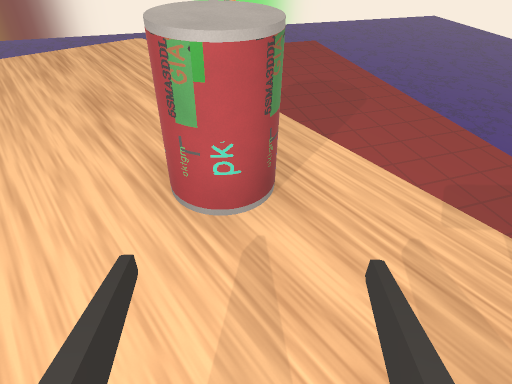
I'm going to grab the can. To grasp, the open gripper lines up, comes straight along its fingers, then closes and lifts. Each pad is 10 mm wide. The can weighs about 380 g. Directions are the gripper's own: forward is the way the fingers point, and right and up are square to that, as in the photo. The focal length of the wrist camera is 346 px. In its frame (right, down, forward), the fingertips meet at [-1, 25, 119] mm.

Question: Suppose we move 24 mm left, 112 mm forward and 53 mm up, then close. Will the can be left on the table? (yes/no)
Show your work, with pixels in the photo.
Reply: Open fingertips: [131, 20] and [289, 24]
Their height above the table: 108 mm
Way in: clear.
The fingers overlap it by 26 mm from their tips.
Width at the pads: 69 mm
Once gripped, the pads press on it about 20° from head-on.
Weight: about 380 g
Center of mass: [220, 110]
The pads can hold that.
Answer: no

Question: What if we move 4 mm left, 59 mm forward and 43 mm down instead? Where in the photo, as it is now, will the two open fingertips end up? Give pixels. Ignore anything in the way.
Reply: [172, 231] and [316, 234]

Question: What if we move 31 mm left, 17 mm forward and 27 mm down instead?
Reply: [86, 271] and [271, 275]

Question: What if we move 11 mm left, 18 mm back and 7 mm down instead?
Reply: [88, 321] and [341, 325]

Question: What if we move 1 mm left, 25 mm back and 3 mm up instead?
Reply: [106, 325] and [390, 330]

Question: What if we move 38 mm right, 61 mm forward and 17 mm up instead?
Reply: [249, 134] and [425, 138]

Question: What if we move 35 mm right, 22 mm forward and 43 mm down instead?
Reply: [241, 288] and [410, 291]

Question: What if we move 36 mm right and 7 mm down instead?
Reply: [241, 277] and [463, 281]

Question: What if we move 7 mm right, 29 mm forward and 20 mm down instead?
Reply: [177, 242] and [356, 246]
